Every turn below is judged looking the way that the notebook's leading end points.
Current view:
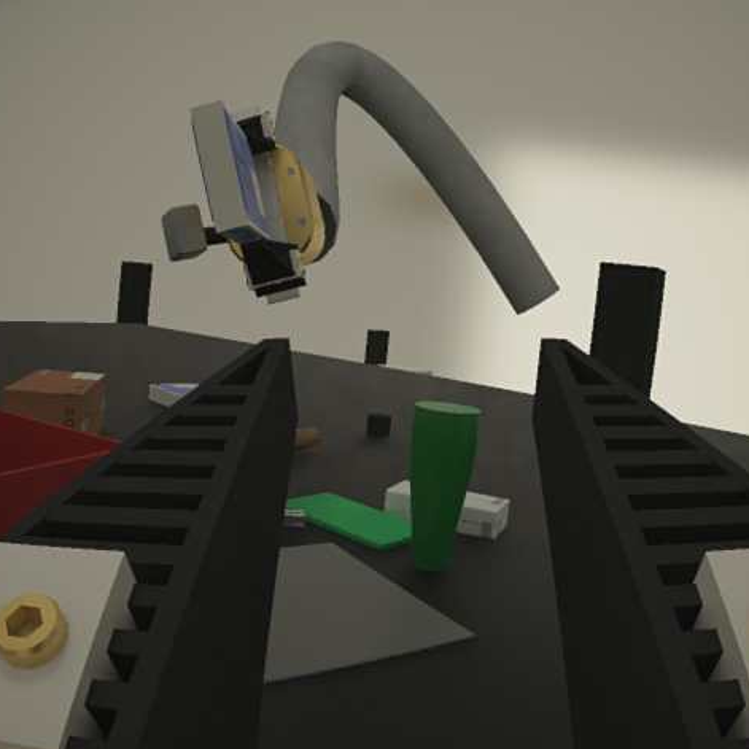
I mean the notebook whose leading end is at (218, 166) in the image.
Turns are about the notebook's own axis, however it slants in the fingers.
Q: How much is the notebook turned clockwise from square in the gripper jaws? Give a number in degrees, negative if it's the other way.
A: 0
